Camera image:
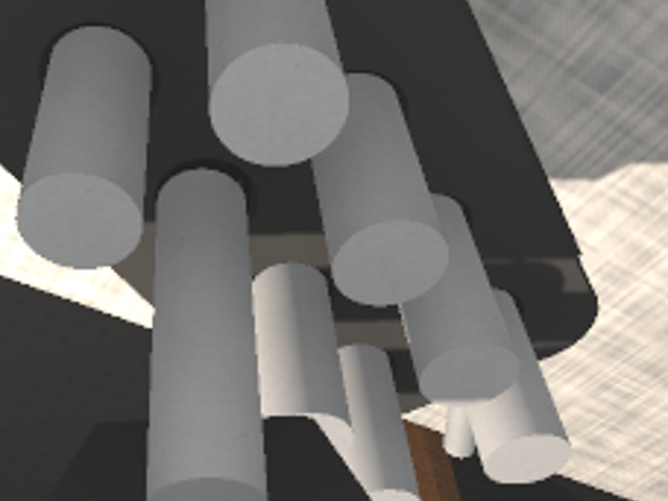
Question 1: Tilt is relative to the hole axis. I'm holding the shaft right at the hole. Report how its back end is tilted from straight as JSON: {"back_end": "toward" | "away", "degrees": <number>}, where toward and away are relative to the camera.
{"back_end": "away", "degrees": 2}

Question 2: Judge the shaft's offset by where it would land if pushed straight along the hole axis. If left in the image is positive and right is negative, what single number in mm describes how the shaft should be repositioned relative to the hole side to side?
-1 mm
